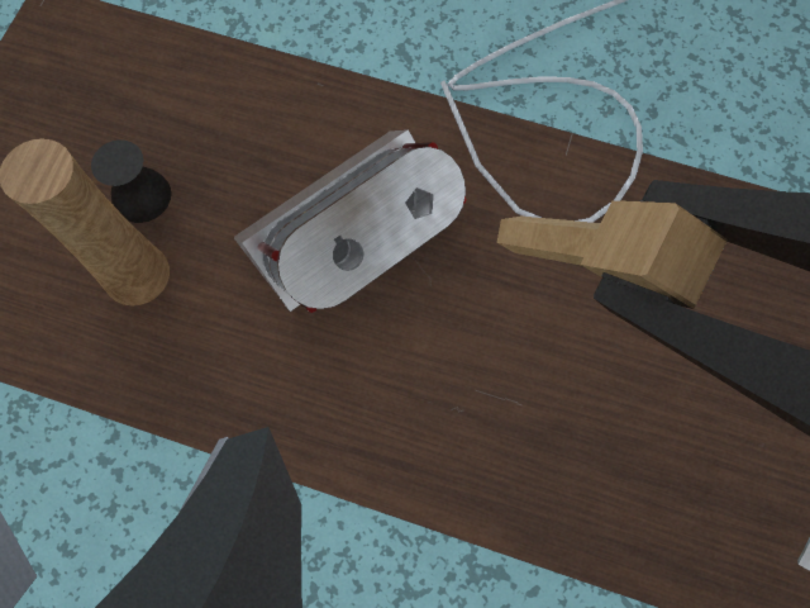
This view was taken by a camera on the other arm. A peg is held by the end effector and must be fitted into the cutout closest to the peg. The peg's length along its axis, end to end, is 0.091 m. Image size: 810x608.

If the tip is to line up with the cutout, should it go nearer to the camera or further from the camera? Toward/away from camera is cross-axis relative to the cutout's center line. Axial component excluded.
nearer
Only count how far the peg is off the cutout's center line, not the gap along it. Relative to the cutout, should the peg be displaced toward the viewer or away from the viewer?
Toward the viewer
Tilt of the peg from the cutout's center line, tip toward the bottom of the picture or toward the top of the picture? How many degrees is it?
down, 2 degrees
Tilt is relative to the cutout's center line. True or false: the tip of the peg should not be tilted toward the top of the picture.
False
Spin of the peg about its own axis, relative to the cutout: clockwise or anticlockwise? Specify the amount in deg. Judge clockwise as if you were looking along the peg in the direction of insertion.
anticlockwise, 29 degrees
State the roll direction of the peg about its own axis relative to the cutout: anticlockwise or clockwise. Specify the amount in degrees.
anticlockwise, 29 degrees
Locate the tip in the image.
[512, 233]
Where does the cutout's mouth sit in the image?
[420, 203]
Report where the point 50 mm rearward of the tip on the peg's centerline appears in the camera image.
[592, 244]
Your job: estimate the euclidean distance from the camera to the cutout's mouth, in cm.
34.6 cm
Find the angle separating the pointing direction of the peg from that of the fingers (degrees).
29 degrees
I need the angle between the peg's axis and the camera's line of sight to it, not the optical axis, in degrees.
30 degrees
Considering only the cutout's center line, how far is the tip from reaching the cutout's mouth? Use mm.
80 mm
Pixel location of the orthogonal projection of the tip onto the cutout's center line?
[504, 217]
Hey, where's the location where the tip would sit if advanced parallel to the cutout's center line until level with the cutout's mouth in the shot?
[427, 216]
